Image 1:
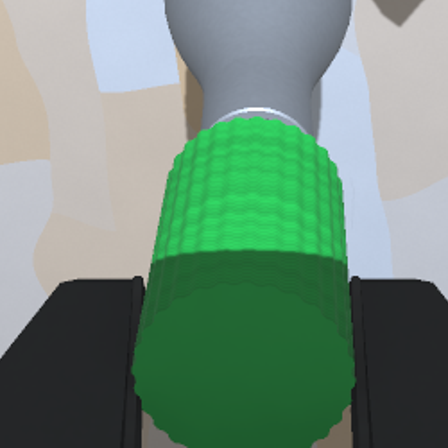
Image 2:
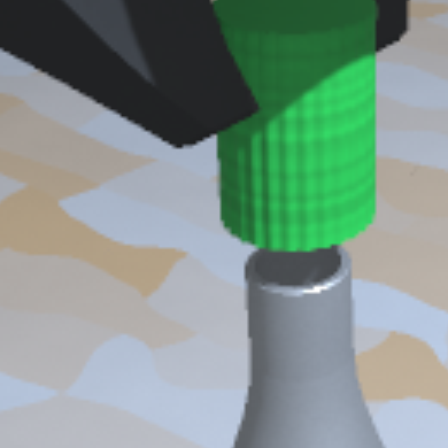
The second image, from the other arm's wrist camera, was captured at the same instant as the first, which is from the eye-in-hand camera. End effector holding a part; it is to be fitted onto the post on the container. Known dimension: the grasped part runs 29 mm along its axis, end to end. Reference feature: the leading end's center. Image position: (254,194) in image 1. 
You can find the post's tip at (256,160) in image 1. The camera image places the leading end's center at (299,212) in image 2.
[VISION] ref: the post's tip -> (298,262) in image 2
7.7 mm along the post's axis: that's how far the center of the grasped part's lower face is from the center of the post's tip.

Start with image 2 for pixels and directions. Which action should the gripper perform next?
It's lined up and straight, so push it straight on.
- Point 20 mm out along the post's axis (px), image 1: (255,264)
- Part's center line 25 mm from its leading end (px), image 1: (245,347)
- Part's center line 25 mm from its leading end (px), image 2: (295,33)
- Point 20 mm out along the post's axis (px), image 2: (292,127)
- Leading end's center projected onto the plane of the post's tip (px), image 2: (301,262)
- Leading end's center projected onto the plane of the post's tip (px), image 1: (254,158)
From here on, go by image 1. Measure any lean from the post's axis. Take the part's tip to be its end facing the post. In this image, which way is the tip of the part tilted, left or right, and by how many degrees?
Right, 1.6 degrees
